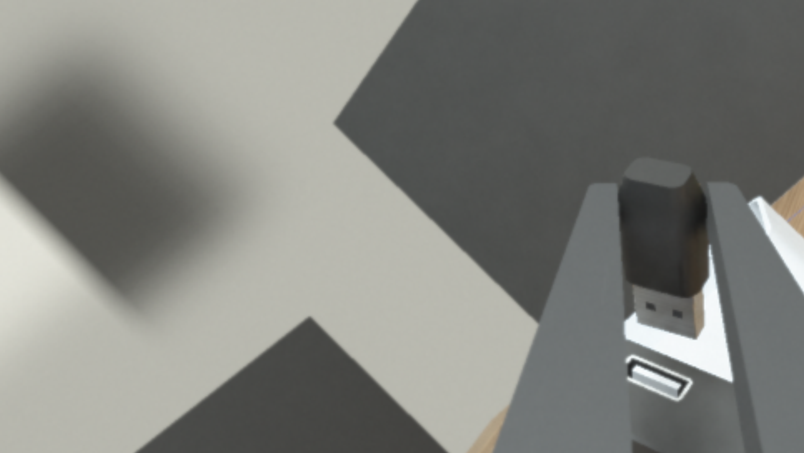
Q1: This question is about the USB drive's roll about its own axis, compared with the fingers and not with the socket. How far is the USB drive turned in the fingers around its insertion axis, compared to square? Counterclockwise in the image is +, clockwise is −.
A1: -28°
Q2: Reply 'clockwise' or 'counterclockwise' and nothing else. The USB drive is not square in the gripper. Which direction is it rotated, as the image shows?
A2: clockwise
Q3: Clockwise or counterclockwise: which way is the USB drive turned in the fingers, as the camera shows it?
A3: clockwise
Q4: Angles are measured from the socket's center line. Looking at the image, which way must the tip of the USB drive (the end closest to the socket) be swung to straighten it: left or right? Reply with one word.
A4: left
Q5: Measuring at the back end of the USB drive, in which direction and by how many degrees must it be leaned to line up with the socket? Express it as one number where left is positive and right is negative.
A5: -4°
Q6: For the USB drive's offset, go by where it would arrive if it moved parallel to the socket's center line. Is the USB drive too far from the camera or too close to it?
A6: Too far from the camera, by 4 mm.
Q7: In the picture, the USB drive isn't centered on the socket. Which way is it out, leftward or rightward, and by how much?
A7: Rightward, 3 mm
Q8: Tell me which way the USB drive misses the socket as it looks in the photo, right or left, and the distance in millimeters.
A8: Right, 3 millimeters
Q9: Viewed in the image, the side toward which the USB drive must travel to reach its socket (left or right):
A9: Left
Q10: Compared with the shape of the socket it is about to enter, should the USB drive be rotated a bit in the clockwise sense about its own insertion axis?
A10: Yes
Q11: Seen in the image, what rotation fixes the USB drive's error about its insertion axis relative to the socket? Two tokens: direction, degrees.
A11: clockwise 4
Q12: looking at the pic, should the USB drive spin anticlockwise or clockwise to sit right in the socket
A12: clockwise
